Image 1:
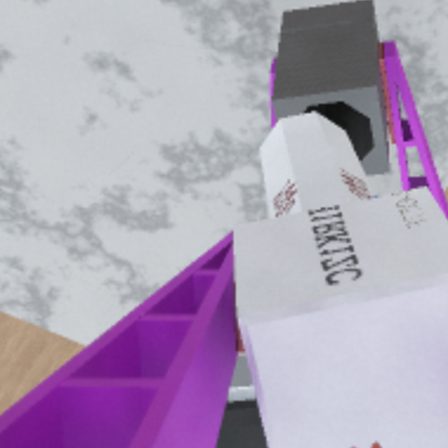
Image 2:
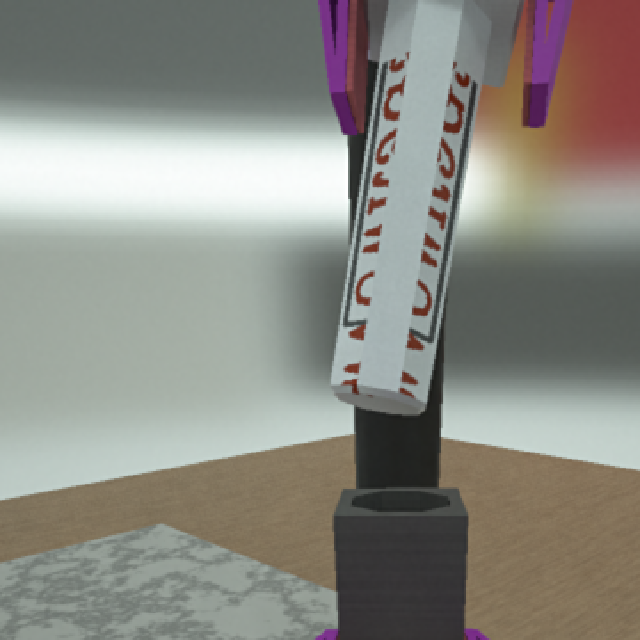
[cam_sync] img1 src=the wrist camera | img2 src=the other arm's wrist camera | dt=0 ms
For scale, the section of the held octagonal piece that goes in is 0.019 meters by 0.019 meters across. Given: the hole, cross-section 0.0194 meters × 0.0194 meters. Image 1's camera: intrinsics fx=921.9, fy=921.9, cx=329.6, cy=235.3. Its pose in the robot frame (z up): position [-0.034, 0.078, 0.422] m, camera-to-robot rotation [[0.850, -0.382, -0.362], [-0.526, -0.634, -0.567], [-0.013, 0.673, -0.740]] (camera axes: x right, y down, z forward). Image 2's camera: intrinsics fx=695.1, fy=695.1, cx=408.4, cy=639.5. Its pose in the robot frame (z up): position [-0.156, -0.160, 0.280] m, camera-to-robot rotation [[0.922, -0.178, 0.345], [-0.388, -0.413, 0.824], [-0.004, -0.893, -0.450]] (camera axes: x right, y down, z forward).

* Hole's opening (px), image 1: [332, 137]
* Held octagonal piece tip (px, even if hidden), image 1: [305, 154]
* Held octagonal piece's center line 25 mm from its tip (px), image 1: [316, 193]
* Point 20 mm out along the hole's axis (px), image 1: [330, 186]
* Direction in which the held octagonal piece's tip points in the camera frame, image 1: [-0.11, -0.38, 0.92]
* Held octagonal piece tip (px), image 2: [377, 404]
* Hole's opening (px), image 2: [400, 500]
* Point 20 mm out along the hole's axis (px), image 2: [400, 395]
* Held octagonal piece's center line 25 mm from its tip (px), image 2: [399, 273]
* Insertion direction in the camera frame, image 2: [0.00, 0.92, 0.40]
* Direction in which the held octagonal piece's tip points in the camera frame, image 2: [-0.17, 0.97, 0.14]
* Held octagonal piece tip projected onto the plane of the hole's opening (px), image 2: [379, 492]
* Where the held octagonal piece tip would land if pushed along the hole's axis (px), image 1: [308, 112]
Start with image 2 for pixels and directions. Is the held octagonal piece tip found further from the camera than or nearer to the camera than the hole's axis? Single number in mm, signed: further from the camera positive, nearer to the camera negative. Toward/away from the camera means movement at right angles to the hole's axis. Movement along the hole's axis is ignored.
7.9
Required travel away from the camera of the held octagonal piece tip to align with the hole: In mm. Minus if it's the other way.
-7.9
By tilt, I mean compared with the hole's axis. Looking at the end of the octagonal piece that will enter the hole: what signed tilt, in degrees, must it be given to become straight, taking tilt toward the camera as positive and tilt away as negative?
-15°
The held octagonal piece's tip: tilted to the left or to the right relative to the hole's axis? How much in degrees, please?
10 degrees left
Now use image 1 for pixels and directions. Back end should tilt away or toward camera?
away
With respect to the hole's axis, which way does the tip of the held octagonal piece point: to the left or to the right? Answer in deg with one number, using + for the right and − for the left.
-7
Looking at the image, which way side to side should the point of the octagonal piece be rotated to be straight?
Right
